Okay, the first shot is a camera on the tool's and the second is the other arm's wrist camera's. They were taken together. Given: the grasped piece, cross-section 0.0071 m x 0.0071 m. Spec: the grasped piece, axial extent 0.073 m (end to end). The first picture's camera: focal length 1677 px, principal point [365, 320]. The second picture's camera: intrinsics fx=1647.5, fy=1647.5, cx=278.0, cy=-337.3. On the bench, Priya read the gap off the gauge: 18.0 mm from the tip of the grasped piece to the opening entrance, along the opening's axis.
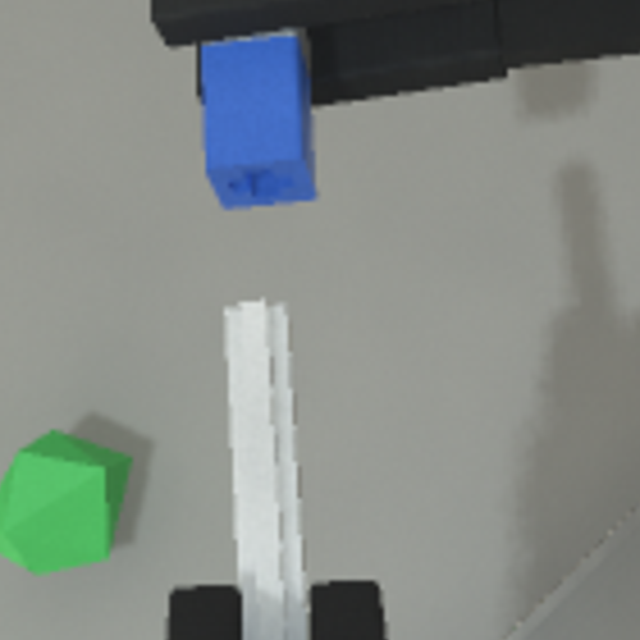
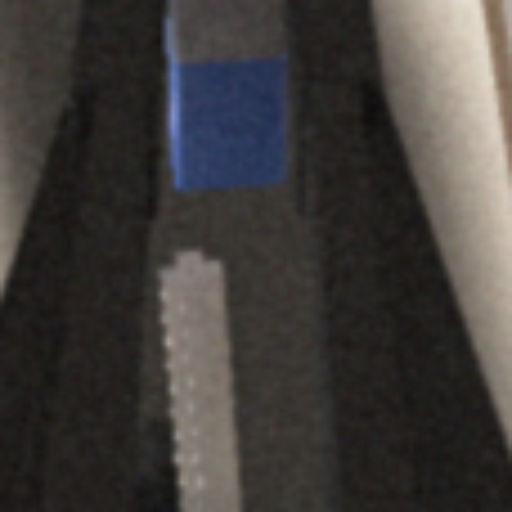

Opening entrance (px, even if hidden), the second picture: [226, 151]
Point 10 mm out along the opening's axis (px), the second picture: [227, 221]
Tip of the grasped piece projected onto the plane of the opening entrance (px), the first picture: [250, 170]
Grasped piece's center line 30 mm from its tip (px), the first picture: [271, 567]
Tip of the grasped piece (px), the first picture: [256, 310]
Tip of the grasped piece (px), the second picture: [191, 273]
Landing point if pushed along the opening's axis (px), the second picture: [189, 149]
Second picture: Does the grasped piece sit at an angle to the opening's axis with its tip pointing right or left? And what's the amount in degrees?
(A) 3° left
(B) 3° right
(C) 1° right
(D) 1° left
A
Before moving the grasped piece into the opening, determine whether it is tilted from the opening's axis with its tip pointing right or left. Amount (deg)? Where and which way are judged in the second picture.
Left, 3°
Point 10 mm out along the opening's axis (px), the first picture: [265, 260]
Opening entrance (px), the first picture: [262, 184]
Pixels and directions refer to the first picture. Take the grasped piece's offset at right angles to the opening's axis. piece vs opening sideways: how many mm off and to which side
1.3 mm, left
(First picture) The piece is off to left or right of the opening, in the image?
Left
